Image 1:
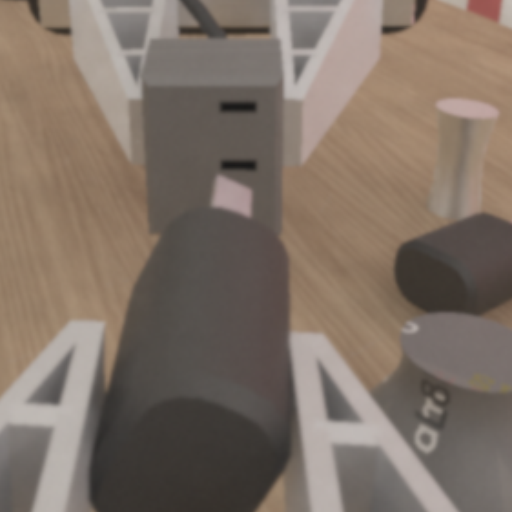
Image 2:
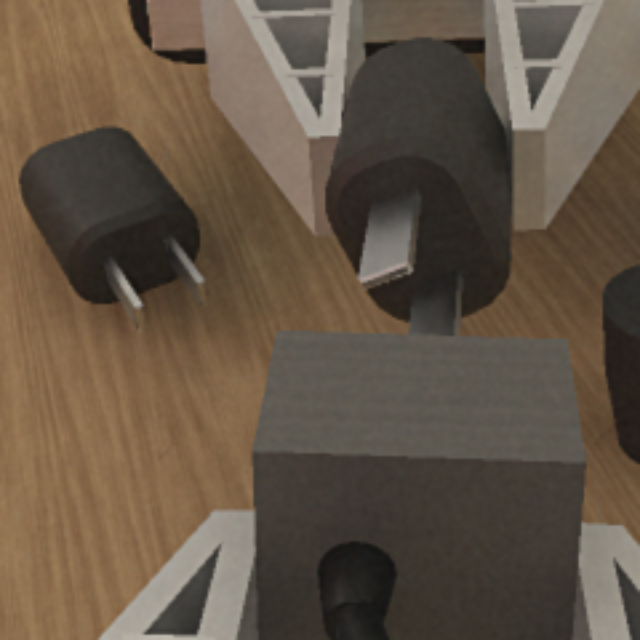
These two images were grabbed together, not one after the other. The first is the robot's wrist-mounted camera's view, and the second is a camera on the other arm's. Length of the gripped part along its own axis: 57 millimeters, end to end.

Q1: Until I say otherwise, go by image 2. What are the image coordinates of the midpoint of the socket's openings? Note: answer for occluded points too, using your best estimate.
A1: (368, 431)
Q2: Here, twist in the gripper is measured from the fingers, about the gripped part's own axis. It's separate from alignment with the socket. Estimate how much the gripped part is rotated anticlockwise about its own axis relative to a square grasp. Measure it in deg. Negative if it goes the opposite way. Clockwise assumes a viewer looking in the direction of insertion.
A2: -23
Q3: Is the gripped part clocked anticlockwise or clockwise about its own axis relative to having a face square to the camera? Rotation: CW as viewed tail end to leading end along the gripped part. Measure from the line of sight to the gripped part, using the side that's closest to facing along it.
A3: Clockwise
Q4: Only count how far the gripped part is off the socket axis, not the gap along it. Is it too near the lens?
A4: No
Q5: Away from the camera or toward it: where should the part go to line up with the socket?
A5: Toward it
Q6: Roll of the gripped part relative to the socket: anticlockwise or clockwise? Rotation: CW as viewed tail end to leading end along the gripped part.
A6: Clockwise
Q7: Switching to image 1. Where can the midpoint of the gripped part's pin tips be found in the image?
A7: (216, 213)
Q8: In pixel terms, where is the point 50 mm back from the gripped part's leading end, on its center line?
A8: (190, 432)
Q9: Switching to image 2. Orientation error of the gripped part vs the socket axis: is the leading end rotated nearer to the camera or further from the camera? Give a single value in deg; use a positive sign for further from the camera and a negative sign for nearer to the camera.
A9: +1
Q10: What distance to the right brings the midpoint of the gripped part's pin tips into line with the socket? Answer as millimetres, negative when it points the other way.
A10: -3.6
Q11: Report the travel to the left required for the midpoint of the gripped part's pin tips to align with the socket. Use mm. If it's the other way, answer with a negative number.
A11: +3.6
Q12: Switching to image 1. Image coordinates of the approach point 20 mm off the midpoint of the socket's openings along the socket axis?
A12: (237, 190)
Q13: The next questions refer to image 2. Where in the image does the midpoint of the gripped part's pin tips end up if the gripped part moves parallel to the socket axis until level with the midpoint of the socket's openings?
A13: (403, 449)
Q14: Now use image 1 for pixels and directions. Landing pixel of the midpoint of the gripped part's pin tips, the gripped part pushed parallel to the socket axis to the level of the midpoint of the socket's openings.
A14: (220, 145)
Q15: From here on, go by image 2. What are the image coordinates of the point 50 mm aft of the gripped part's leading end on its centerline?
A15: (428, 137)
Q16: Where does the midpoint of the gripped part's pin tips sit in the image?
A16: (408, 321)
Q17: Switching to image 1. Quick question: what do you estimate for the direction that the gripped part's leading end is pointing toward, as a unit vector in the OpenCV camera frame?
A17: [0.11, -0.37, 0.92]
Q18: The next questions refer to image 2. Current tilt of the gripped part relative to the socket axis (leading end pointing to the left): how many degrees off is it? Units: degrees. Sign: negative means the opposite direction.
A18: +2
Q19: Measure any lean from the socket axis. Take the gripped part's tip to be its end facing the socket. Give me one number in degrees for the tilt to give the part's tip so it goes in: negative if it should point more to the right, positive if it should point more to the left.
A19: -2°
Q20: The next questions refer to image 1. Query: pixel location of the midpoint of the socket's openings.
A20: (238, 136)
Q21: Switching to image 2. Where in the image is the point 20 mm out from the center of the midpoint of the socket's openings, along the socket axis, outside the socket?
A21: (377, 323)
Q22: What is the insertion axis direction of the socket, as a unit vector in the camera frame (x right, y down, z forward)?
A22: [-0.05, 0.38, -0.92]
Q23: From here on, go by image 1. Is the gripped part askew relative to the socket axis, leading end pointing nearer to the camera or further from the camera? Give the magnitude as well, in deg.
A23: Further, 1 degree
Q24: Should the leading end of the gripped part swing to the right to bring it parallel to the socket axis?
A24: No
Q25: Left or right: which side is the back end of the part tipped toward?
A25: Left
